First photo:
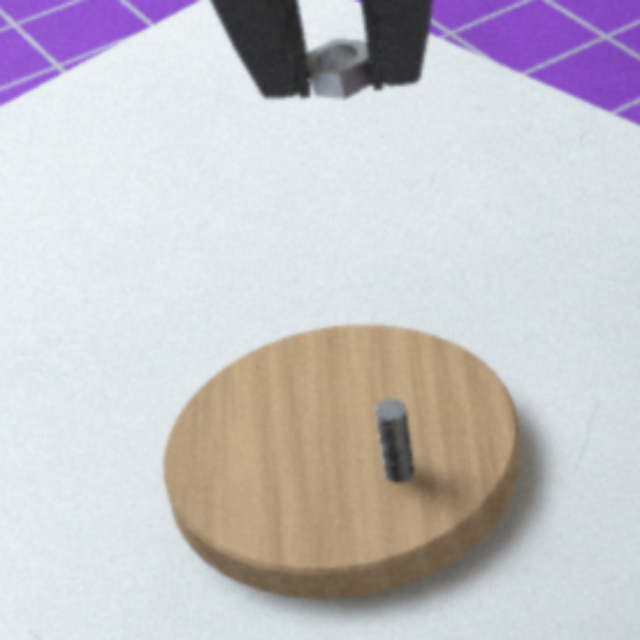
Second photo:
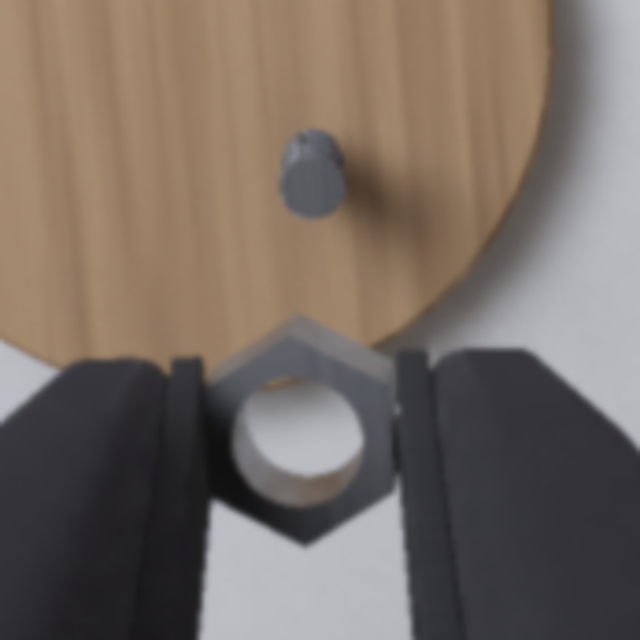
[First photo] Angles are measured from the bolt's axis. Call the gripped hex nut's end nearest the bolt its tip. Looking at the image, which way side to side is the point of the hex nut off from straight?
Right
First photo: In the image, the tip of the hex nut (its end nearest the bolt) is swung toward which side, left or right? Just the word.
right
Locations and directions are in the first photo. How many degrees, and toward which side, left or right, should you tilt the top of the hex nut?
5 degrees, right
